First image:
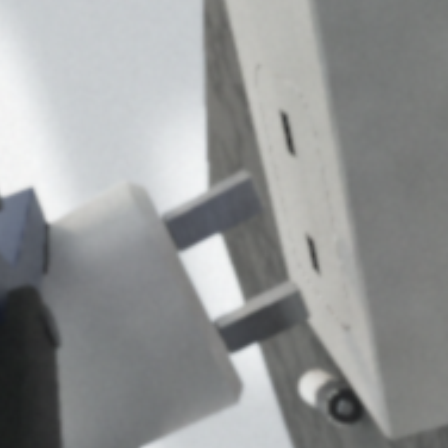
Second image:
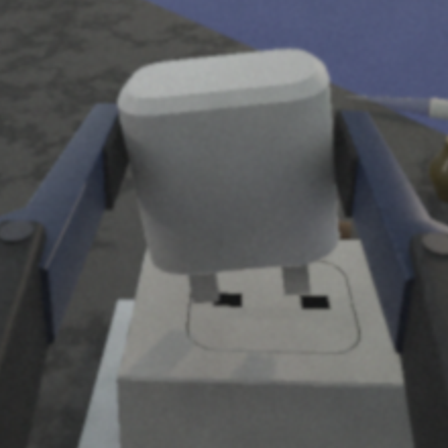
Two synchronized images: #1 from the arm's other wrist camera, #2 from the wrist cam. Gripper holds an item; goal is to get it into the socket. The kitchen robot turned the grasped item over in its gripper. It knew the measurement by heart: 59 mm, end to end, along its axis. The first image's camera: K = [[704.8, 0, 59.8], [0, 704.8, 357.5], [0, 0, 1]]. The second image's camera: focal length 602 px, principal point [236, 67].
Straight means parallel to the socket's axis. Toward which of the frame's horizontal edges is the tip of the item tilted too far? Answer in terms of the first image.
Toward the top edge
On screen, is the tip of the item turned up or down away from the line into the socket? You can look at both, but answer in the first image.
up
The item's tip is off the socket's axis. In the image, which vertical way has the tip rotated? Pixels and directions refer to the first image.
Up
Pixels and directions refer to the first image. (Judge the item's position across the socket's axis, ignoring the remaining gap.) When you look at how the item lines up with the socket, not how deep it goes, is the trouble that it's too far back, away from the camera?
No
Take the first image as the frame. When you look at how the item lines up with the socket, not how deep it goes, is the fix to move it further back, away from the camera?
Yes
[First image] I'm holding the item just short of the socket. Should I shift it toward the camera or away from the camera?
I should shift it away from the camera.
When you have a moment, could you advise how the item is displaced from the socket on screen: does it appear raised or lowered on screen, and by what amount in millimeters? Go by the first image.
Lowered, 6.6 mm
